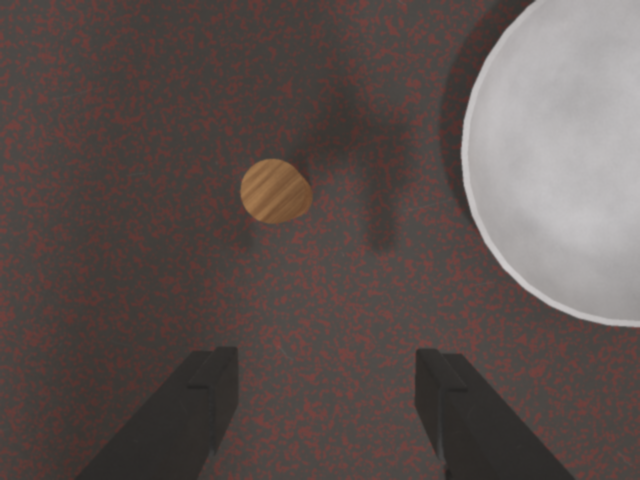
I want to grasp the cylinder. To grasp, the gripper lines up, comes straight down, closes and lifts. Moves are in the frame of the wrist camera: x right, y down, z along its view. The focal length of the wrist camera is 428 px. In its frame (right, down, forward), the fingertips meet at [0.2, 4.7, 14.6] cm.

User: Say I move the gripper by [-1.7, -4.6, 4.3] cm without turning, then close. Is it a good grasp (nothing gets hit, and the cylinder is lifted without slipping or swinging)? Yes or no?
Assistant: No

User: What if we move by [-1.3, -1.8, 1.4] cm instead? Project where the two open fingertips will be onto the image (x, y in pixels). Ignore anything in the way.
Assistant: [211, 316] and [371, 318]

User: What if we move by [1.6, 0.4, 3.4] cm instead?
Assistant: [291, 360] and [434, 361]

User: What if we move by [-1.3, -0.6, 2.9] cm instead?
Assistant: [219, 340] and [366, 341]

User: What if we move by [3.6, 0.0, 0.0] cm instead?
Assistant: [343, 376] and [520, 378]
